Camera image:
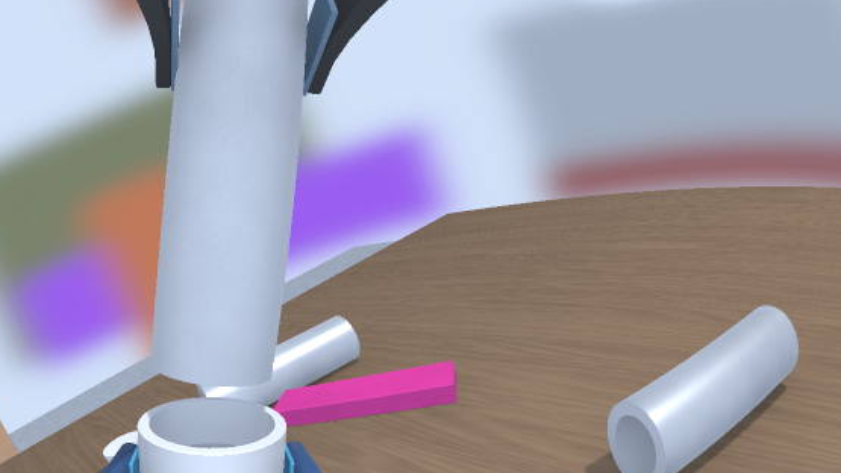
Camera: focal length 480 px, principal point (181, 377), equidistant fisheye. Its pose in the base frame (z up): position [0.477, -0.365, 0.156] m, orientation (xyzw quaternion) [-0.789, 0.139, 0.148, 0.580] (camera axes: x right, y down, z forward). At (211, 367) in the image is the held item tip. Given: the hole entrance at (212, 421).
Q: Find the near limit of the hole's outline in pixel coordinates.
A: (211, 448)
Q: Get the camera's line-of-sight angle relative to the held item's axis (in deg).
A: 74°
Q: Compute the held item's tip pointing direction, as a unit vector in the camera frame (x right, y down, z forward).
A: [-0.09, 0.95, 0.29]
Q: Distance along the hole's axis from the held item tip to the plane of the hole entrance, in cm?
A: 1.81 cm
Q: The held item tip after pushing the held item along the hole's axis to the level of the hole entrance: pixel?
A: (211, 418)
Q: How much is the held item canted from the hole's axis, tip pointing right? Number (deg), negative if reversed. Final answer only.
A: -6
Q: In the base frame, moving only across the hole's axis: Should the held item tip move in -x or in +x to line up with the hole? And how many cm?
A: 0.00 cm
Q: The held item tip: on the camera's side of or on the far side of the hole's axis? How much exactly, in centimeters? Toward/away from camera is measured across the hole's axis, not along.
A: far side, 0.23 cm
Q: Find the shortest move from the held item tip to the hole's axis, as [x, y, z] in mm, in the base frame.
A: [0.0, -2.3, 0.0]
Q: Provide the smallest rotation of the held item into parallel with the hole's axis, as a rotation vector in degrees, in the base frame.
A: [-1, -6, 0]
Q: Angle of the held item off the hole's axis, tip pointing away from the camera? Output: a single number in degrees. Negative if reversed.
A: 0
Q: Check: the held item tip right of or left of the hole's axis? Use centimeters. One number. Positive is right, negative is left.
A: -0.03
